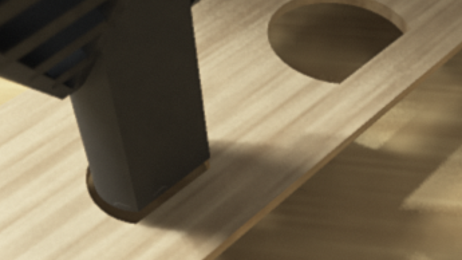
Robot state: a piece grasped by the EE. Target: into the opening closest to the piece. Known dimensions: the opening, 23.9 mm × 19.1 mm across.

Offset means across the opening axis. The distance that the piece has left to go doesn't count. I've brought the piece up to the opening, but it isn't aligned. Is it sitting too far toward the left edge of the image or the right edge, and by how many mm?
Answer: The right edge, 0.8 mm
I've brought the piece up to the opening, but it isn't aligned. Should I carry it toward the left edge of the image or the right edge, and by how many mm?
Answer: The left edge, 0.8 mm
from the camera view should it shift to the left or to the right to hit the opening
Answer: to the left
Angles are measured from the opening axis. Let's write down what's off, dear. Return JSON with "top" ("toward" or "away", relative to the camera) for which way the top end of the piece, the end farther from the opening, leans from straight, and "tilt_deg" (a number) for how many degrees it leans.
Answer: {"top": "away", "tilt_deg": 9}
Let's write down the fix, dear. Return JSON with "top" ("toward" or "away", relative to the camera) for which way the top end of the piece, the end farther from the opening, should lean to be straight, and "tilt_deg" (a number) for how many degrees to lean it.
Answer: {"top": "toward", "tilt_deg": 9}
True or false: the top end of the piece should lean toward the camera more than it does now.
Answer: True
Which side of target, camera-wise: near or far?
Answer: Near.
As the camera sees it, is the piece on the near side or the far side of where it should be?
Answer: the near side
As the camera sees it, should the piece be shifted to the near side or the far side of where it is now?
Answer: the far side
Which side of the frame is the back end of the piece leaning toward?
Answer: Left
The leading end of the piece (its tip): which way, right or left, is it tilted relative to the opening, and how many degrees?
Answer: Right, 6°
